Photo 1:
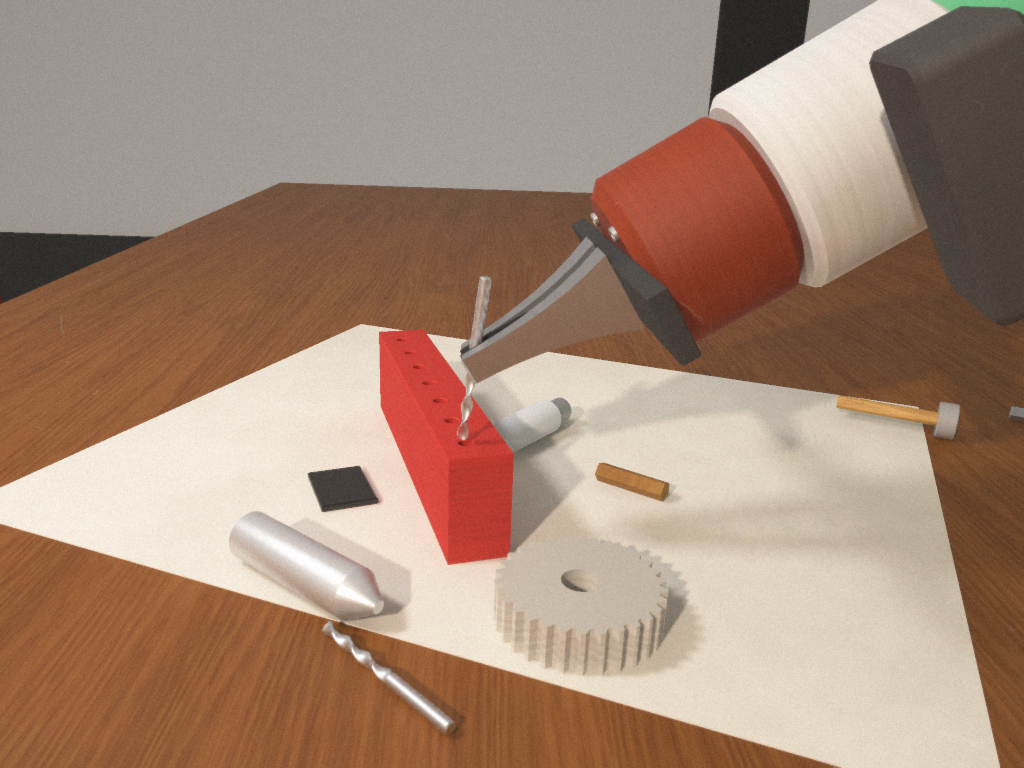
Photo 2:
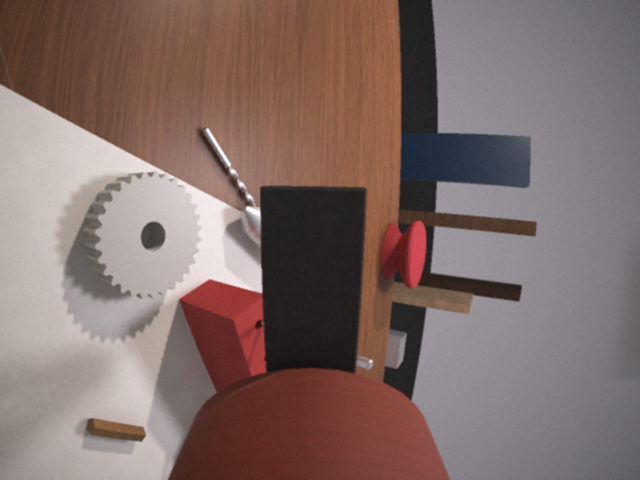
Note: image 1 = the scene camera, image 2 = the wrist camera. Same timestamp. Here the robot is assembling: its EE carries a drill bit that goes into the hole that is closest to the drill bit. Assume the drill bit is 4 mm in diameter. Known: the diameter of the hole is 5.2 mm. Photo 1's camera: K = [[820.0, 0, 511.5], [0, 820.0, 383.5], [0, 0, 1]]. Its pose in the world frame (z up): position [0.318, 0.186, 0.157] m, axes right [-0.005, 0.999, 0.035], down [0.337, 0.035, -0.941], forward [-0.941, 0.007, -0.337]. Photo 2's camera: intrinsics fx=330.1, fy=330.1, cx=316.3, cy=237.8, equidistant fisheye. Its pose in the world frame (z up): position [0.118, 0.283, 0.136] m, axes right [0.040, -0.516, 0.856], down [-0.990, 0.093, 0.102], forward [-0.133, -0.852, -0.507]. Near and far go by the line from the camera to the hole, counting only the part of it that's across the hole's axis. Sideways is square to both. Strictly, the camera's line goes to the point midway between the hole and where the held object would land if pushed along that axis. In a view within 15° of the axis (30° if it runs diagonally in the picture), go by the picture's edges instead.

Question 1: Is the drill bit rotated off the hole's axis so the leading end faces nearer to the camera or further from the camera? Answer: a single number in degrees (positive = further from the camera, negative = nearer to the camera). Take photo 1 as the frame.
0
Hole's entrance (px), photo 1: [466, 442]
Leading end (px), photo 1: [461, 438]
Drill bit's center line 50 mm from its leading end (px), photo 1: [482, 299]
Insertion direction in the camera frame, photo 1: [-0.04, 0.94, 0.34]
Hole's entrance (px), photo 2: [258, 325]
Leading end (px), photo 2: [264, 324]
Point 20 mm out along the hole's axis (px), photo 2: [293, 336]
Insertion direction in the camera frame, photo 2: [-0.86, -0.10, 0.51]
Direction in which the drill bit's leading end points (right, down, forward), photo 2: [-0.79, -0.12, 0.61]
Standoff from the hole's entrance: 2.0 mm
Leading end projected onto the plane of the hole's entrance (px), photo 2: [260, 323]
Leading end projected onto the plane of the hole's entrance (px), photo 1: [461, 443]
